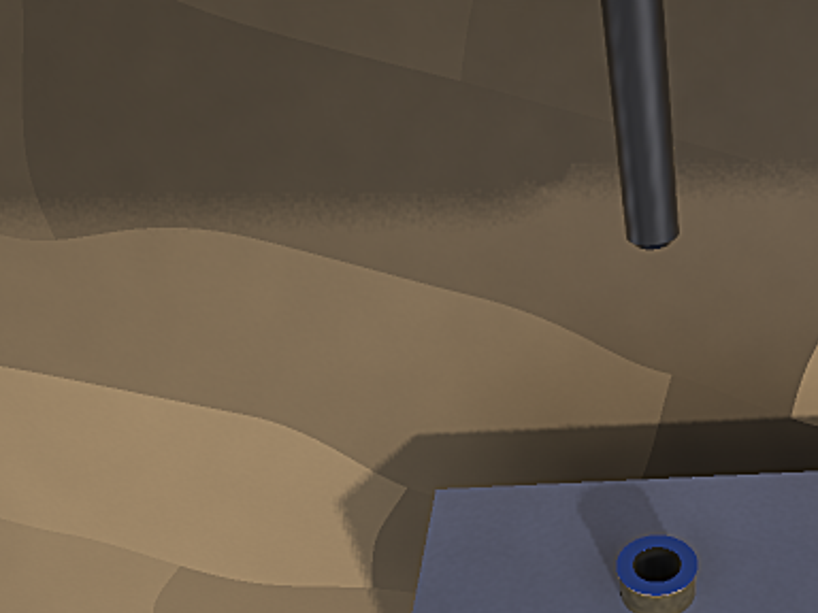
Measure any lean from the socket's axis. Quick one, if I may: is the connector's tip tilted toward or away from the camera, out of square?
Toward
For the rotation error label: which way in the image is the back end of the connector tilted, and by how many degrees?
Left, 3°
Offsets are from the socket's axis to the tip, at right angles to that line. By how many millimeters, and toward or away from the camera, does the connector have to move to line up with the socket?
3.6 mm toward the camera.
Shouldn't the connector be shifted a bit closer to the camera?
Yes
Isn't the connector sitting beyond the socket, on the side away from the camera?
Yes
